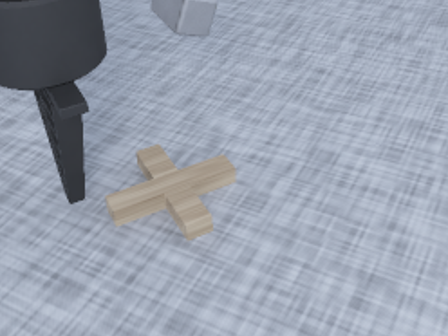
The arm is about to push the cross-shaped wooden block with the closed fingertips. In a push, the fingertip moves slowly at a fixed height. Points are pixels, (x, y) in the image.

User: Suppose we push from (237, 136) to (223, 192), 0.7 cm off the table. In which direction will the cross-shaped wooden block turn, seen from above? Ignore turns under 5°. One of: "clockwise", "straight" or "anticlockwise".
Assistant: clockwise

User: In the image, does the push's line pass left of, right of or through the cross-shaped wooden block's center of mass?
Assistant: Right of it
